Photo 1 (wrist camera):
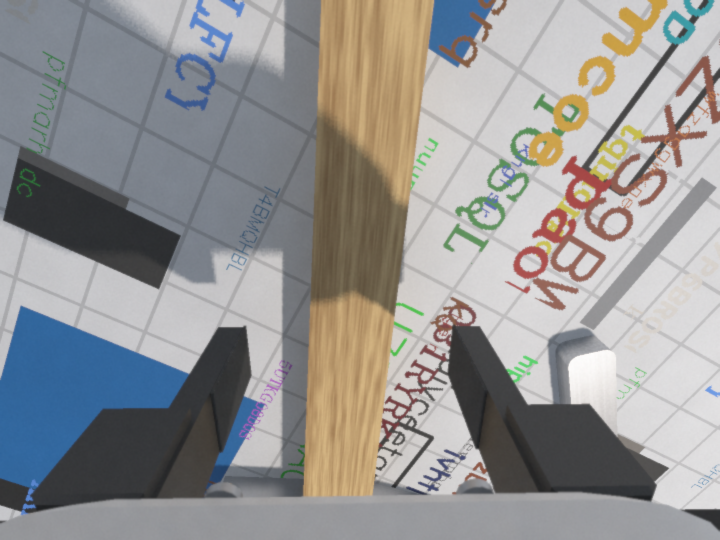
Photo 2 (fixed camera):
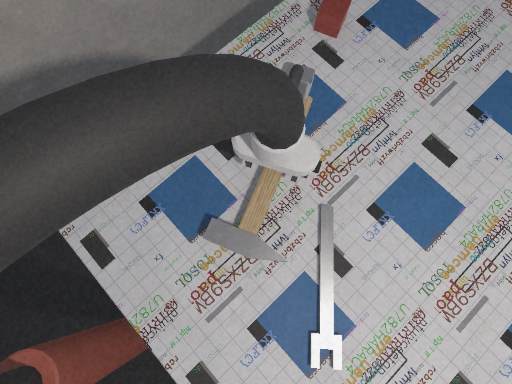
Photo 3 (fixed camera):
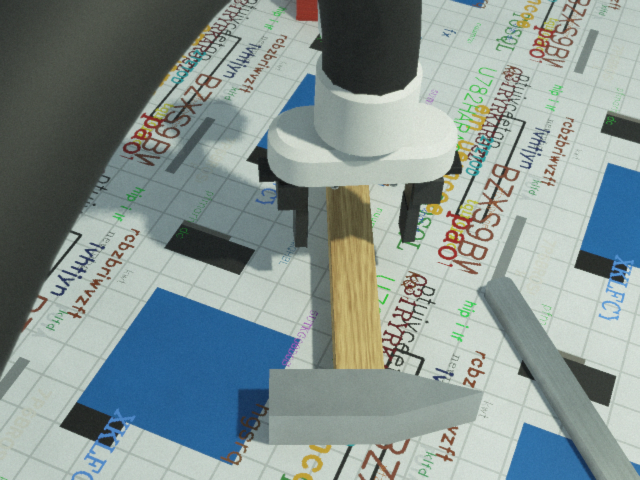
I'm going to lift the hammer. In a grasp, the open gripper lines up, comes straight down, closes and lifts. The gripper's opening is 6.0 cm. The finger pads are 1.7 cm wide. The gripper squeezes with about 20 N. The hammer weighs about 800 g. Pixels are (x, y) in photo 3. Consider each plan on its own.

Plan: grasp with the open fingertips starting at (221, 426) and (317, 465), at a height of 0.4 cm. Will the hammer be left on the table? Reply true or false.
true

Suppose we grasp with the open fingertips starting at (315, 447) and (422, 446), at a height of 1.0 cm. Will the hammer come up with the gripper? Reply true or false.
false
